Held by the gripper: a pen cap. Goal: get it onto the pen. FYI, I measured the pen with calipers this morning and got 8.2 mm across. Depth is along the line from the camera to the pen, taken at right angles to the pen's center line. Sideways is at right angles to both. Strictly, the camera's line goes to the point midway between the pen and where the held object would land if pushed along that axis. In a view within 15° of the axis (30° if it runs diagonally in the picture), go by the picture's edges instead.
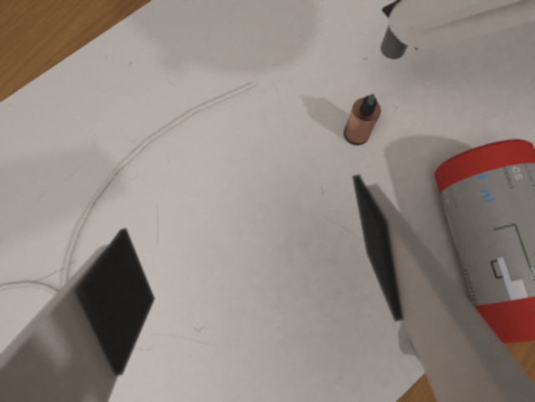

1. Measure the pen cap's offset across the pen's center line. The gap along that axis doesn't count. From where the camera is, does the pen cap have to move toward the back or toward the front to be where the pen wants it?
front
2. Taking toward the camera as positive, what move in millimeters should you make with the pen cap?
9.2 mm
